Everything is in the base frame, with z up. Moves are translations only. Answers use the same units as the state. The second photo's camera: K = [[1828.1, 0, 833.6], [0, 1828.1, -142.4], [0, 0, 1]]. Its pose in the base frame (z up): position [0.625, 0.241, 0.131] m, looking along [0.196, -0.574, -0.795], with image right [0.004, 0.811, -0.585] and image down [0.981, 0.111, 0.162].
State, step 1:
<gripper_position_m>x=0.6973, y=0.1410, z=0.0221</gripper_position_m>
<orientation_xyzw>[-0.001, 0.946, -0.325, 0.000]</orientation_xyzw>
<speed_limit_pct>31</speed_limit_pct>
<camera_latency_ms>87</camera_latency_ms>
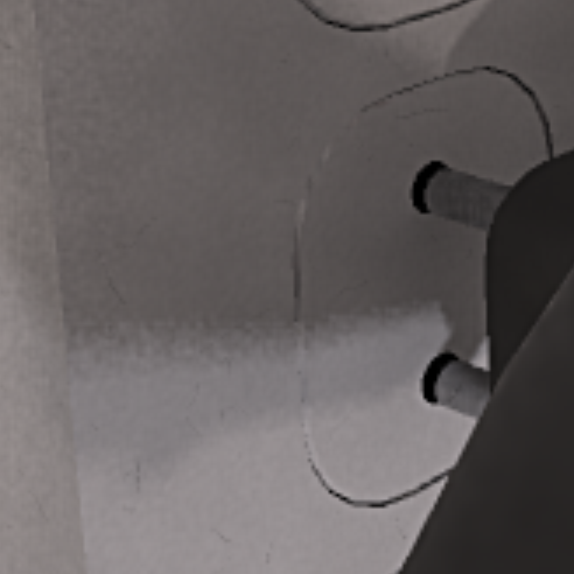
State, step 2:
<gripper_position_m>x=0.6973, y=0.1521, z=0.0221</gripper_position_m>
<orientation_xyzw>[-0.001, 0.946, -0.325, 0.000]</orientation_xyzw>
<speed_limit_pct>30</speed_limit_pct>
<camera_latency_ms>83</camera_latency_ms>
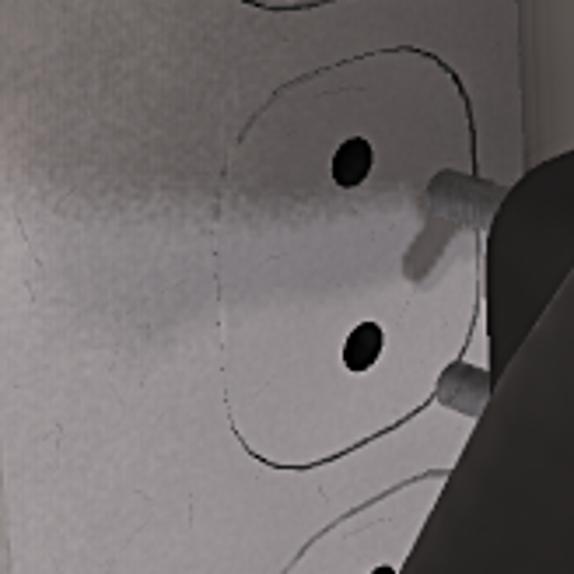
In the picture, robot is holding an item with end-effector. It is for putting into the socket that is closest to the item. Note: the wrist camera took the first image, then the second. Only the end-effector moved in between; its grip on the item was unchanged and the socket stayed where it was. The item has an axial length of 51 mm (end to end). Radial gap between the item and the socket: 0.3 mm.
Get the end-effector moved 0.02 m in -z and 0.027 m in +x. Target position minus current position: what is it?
x=0.0270, y=0.0000, z=-0.0200
